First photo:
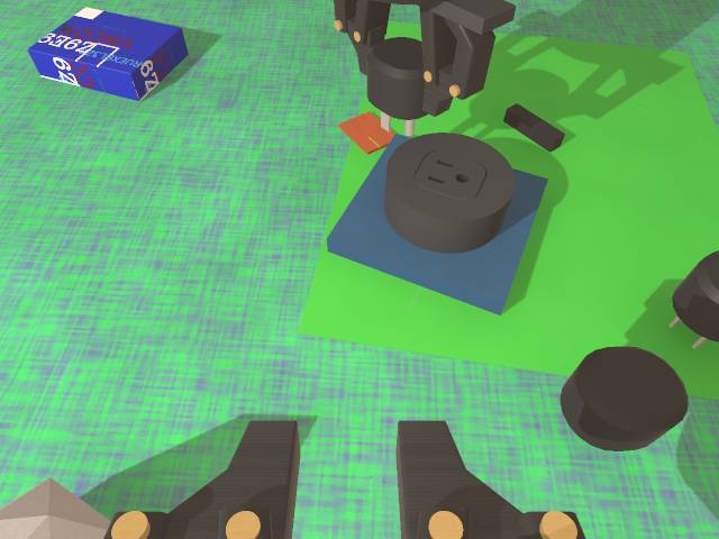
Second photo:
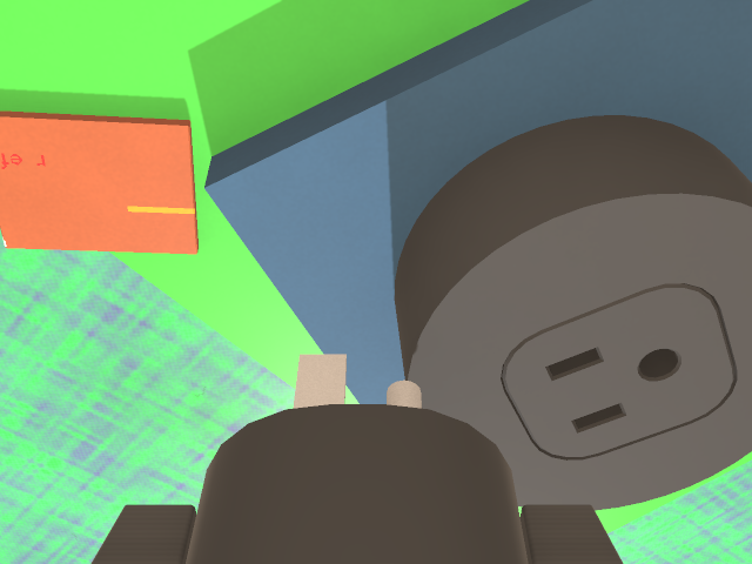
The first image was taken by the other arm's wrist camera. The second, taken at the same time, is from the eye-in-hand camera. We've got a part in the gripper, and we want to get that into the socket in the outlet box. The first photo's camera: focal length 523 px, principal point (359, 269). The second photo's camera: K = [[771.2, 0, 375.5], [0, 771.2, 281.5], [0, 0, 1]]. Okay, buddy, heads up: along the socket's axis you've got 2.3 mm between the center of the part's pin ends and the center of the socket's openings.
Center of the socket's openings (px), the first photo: (450, 174)
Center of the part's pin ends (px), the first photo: (401, 129)
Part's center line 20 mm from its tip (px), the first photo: (403, 94)
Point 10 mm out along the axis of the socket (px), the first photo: (454, 158)
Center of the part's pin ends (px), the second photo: (361, 390)
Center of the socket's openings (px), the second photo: (620, 379)
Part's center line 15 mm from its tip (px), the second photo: (360, 475)
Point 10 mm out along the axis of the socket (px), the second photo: (643, 430)
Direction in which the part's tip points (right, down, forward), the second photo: [0.00, -0.59, 0.81]
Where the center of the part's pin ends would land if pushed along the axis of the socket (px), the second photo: (361, 378)
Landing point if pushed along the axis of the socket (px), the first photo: (401, 132)
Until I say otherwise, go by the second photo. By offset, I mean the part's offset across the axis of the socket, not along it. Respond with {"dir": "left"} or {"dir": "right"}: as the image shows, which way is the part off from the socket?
{"dir": "left"}
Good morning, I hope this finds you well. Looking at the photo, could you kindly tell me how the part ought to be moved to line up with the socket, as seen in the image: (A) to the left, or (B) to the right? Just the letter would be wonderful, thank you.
B
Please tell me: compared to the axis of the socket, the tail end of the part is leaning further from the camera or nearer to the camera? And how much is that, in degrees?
1 degree nearer
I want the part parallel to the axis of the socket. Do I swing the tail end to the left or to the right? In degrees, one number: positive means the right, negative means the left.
3
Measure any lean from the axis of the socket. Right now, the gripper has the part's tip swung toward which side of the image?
Right
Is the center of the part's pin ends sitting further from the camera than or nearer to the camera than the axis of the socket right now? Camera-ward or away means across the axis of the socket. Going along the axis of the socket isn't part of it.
Nearer
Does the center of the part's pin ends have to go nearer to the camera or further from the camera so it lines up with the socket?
Further
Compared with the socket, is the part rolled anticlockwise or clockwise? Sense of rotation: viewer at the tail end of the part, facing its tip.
Clockwise
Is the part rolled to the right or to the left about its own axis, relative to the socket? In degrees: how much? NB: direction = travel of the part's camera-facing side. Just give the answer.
26 degrees right
